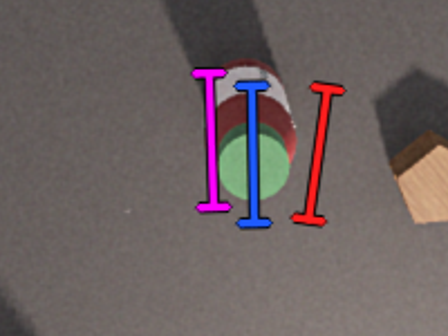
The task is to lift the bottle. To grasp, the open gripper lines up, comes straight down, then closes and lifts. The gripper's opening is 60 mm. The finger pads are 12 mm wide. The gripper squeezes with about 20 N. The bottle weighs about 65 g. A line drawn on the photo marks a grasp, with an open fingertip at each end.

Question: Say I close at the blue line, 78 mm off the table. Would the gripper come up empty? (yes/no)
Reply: no
